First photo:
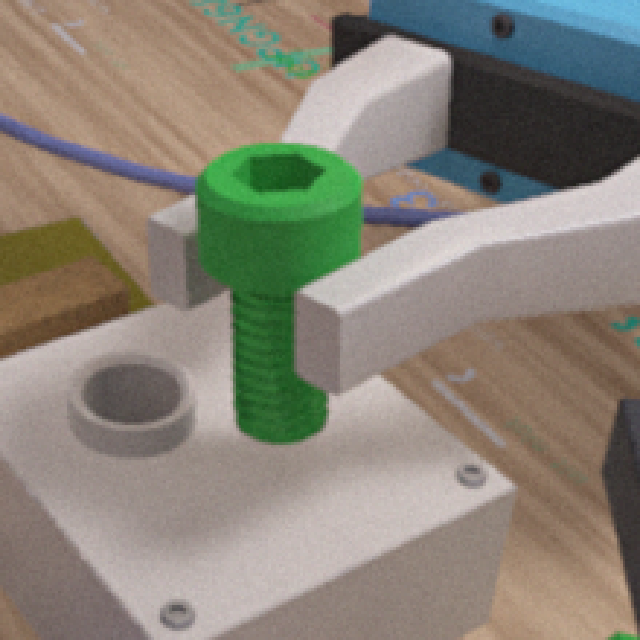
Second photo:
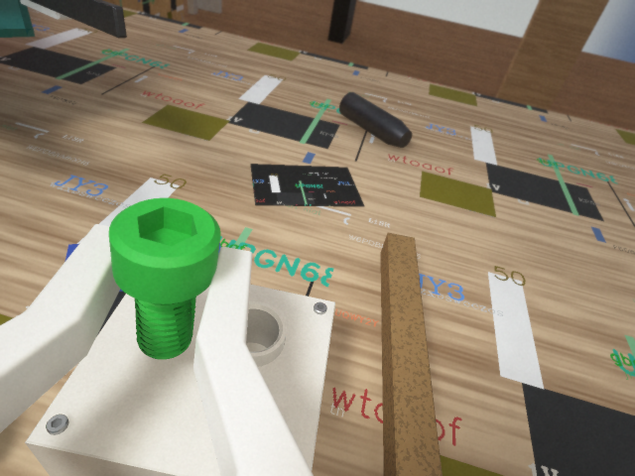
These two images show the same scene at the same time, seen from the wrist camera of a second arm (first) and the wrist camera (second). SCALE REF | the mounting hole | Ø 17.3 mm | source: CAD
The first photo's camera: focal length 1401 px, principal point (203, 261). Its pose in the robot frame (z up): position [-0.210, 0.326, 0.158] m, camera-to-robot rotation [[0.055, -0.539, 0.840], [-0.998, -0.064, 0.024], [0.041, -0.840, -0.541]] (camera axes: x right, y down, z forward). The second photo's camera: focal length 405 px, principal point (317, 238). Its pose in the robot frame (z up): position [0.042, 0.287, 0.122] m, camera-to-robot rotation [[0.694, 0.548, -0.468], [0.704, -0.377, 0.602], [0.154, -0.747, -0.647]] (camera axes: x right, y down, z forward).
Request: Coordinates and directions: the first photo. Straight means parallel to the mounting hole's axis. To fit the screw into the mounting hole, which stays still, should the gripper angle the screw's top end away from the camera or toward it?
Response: Angle the top end 3 degrees toward the camera.
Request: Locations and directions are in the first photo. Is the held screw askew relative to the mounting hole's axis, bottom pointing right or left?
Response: right
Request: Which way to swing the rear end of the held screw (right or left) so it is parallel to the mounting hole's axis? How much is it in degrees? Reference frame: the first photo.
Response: right, 4°
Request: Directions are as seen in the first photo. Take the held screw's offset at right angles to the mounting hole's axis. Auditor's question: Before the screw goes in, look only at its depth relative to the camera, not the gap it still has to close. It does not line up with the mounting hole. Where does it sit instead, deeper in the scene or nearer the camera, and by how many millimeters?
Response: Nearer the camera, 11.3 mm
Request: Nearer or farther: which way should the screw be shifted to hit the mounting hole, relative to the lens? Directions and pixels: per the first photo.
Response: Farther
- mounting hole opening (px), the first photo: (132, 388)
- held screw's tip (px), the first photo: (280, 418)
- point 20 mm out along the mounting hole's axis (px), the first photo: (134, 291)
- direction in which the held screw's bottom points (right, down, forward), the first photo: [0.04, 0.87, 0.49]
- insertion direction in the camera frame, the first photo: [-0.04, 0.84, 0.54]
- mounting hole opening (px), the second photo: (253, 327)
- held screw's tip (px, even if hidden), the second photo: (165, 338)
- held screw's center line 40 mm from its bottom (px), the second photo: (167, 239)
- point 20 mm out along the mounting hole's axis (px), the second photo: (256, 287)
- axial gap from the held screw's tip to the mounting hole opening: 4.3 mm
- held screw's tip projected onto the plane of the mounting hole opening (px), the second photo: (166, 346)
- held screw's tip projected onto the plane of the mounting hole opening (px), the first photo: (278, 438)
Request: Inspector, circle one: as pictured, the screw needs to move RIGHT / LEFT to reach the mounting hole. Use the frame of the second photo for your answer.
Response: Right
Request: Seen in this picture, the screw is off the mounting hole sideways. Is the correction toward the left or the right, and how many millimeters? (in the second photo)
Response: Toward the right, 27.1 mm
